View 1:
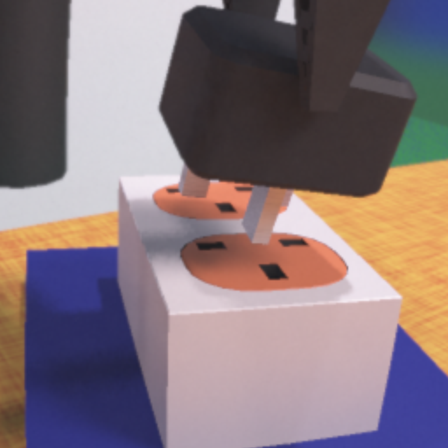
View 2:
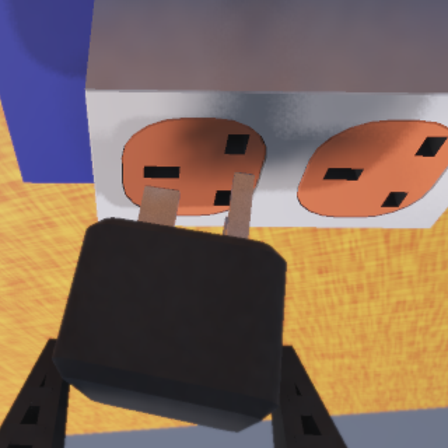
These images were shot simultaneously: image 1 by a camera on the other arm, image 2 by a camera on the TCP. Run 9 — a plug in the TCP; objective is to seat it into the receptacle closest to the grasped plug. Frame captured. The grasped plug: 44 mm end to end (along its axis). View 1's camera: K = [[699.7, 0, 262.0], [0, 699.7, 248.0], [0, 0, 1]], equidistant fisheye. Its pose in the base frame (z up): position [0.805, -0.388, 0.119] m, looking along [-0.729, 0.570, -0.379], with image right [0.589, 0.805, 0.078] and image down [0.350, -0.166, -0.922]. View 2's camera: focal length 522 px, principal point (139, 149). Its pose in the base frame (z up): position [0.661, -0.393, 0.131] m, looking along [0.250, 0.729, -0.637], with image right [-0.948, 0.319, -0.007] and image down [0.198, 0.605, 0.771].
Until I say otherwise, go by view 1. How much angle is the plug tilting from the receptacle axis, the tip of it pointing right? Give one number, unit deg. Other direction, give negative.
-12.0

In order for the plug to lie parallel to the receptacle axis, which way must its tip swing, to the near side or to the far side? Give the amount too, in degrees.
near side, 7.6°

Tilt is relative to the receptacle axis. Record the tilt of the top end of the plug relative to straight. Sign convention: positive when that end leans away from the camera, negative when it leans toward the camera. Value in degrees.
-7.6°

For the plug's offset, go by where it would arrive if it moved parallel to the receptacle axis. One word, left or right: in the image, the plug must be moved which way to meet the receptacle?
right

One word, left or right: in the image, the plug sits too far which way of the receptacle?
left

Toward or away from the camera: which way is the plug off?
Toward the camera

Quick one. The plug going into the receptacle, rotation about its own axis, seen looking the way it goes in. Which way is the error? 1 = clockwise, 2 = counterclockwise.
2

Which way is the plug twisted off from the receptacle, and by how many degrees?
Counterclockwise, 2.9°

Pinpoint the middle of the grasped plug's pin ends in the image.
(244, 218)

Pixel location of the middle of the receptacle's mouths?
(263, 258)

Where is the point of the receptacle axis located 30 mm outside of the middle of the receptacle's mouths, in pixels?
(274, 139)

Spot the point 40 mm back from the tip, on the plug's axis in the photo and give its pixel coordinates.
(295, 59)

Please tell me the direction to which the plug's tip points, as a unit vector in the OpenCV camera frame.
[-0.28, 0.83, 0.48]

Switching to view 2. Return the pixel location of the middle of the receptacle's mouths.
(191, 172)

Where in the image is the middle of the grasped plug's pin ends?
(195, 195)

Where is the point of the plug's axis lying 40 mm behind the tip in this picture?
(165, 383)

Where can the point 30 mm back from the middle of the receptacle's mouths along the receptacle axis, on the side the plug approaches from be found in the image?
(199, 285)

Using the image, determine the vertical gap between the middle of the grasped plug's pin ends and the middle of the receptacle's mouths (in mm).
10.8 mm

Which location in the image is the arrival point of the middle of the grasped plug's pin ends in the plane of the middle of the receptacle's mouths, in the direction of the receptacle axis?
(192, 158)

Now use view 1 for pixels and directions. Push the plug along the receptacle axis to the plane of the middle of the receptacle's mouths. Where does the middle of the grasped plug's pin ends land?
(241, 260)

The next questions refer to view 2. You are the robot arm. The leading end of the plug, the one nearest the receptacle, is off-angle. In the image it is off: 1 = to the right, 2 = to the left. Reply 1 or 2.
1

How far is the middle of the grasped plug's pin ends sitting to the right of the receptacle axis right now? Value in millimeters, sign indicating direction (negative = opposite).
0.4

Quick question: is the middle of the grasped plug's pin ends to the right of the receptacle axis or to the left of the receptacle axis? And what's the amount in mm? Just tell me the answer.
right, 0.4 mm
